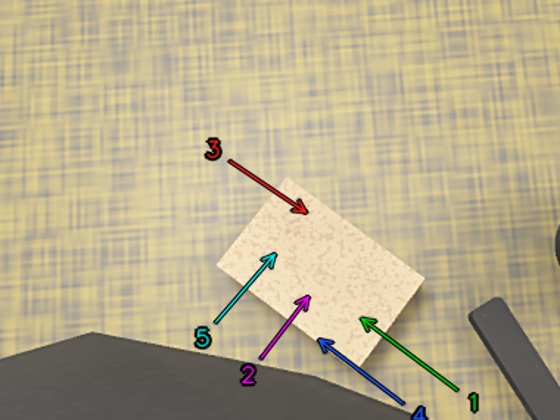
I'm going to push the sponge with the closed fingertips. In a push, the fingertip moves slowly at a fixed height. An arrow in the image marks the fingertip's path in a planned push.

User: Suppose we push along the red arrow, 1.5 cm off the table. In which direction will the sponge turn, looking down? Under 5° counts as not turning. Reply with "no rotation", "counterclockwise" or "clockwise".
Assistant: clockwise
